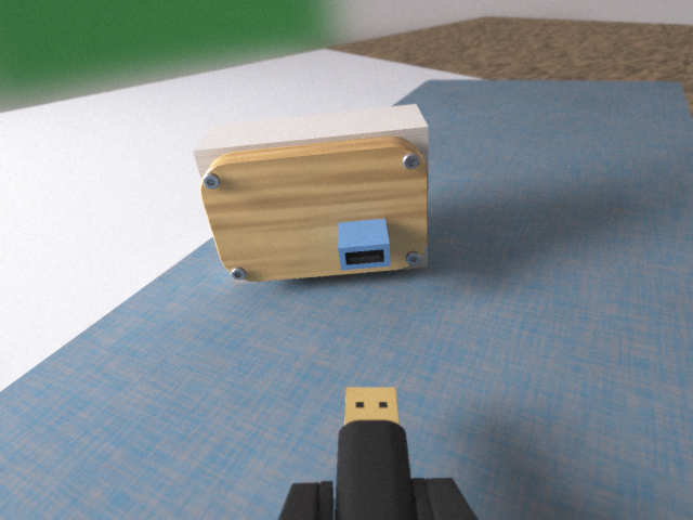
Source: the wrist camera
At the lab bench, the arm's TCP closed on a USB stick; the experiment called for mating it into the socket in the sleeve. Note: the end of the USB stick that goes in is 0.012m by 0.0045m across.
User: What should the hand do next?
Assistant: Tilt the USB stick's rear end 4.9° away from the viewer, pivoting on its tip. Turn it 4.3° anticlockwise, as seen from its rear end. Move the USB stick 1.1 mm to the right and 8.8 mm toward the viewer. Then push it straight in.
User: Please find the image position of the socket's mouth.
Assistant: (364, 257)
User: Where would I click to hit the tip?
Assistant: (370, 393)
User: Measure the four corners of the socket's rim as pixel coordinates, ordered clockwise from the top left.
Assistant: (344, 252), (383, 249), (384, 261), (346, 265)
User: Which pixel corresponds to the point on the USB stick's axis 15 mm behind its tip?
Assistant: (372, 446)
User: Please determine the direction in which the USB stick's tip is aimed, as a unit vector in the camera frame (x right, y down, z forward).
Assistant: [0.02, -0.49, 0.87]
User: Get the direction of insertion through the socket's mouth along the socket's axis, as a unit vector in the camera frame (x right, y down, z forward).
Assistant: [-0.01, -0.56, 0.83]
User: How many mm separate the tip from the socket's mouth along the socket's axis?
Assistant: 45.9 mm
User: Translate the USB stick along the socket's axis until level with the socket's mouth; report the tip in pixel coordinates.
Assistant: (362, 279)
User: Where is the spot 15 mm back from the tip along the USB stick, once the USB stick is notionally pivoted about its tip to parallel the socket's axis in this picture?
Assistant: (374, 450)
